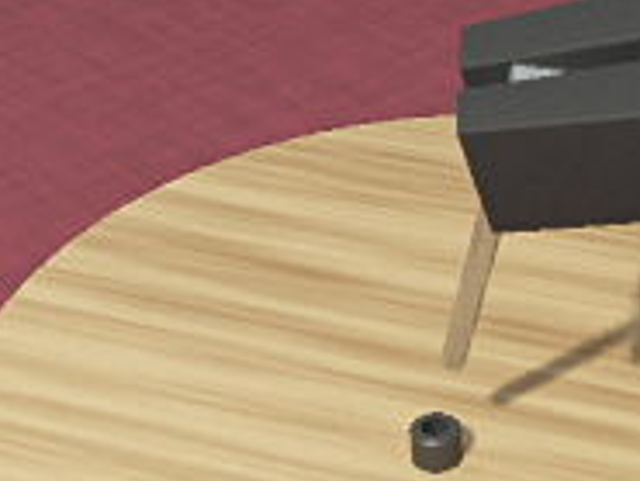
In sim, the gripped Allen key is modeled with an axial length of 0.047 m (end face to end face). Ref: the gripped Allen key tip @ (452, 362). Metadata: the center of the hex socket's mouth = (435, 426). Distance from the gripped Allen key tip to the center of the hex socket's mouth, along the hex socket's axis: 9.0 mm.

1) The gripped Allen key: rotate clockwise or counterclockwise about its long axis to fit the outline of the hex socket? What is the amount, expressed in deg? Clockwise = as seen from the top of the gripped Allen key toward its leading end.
Hard to tell from this view: probably between 47° clockwise and 4° counterclockwise. I'd look again from closer, or from another side.

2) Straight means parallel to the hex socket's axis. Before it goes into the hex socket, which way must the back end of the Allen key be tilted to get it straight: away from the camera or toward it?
The back end must be tilted 18° away from the camera.

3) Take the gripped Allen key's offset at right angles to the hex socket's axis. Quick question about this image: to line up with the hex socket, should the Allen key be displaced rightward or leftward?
It should be displaced leftward.

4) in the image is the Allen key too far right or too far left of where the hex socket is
too far right

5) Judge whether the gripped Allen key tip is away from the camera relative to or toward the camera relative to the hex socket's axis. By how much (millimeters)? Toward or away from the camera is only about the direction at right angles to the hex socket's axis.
0 mm

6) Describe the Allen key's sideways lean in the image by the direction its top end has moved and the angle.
Right, 11°

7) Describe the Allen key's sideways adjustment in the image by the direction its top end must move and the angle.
Left, 11°

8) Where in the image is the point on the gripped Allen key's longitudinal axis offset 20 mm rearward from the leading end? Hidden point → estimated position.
(481, 254)

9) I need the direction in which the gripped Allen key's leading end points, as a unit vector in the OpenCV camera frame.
[-0.15, 0.51, 0.85]

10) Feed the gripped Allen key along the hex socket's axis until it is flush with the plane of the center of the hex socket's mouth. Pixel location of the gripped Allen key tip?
(456, 423)
